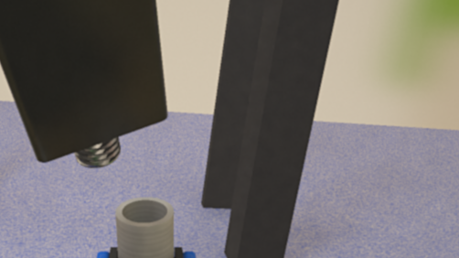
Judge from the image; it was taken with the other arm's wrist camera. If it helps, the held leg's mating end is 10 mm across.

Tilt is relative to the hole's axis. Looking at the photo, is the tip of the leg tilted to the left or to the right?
To the right.
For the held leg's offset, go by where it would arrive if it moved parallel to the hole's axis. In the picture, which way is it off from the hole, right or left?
left
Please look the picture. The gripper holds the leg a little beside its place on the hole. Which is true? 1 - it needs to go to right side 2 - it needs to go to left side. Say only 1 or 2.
1
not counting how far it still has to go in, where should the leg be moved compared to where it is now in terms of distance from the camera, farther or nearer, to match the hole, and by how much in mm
farther, 3.2 mm
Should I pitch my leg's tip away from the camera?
No.
